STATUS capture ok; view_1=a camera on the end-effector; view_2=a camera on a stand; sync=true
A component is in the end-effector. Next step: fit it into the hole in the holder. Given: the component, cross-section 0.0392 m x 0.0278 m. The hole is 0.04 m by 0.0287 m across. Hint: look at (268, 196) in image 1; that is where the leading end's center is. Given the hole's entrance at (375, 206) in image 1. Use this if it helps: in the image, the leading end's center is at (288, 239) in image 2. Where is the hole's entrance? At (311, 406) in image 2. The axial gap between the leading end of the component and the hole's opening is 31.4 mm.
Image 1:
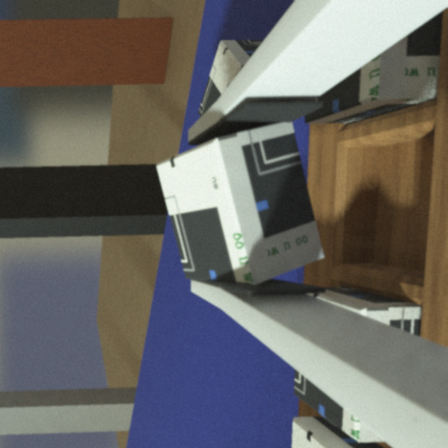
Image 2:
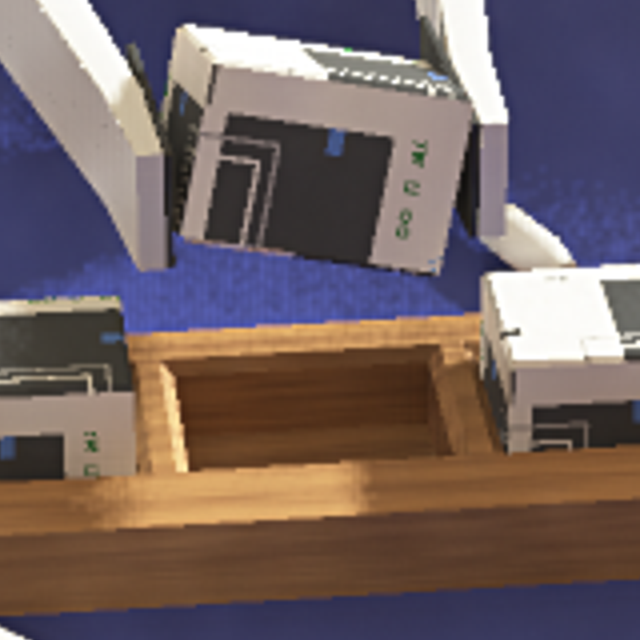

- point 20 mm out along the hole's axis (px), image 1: (310, 207)
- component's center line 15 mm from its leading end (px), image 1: (230, 208)
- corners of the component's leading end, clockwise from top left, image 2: (151, 202), (389, 237), (431, 277), (183, 241)
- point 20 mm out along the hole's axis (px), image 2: (311, 293)
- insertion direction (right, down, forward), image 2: [0.04, 0.85, 0.52]
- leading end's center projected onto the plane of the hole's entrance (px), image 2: (289, 418)
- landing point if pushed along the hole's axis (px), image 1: (367, 194)
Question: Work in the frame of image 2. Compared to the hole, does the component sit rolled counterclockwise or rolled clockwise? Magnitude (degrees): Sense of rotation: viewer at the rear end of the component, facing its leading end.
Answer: counterclockwise, 4.4°
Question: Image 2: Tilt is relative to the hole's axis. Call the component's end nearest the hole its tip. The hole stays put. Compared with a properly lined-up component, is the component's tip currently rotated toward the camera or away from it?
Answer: The tip is rotated 18.8° toward the camera.
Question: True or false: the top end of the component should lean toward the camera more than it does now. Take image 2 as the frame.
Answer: True
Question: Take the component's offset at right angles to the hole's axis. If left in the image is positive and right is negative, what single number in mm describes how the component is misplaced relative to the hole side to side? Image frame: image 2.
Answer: +3.4 mm
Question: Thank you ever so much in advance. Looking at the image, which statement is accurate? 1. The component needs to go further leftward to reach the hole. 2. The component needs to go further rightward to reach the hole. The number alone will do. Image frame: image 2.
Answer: 2
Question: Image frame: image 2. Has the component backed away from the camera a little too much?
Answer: No
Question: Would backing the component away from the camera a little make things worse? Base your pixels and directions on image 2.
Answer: No
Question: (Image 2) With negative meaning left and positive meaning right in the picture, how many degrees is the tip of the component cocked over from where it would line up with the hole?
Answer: -11.0°
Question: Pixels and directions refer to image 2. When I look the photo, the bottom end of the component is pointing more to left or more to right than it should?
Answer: left
